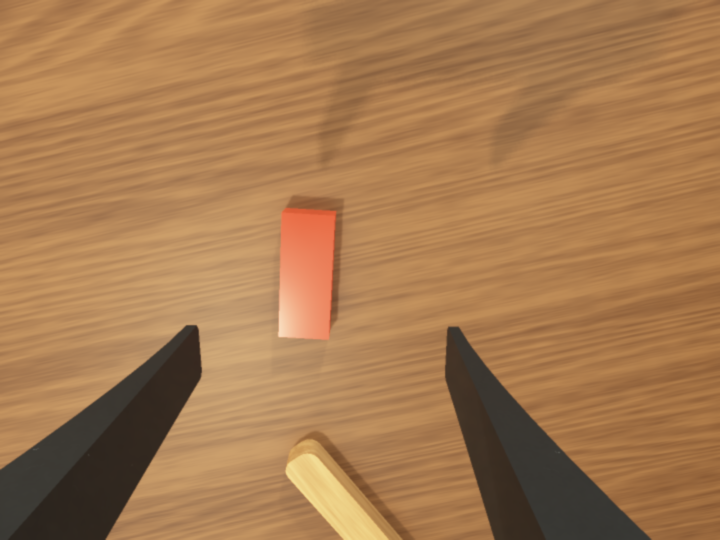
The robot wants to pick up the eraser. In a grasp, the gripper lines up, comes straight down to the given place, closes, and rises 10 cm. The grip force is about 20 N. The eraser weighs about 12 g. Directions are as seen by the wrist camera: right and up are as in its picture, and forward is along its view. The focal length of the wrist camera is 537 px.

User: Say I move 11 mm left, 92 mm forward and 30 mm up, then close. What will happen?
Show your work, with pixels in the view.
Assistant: Open fingertips: (237, 250) and (386, 251)
Their height above the table: 4 mm
Way in: clear.
The fingers overlap it by 8 mm from their tips.
Width at the pads: 22 mm
Once gripped, the pads press on it head-on.
Weight: about 12 g
Center of mass: (307, 274), 10 mm horizontally from the middle of where it's gripped
The pads can hold that.
Answer: It's held firmly, and lifts cleanly.

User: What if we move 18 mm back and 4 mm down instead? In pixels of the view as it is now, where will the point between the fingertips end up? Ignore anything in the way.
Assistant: (317, 380)
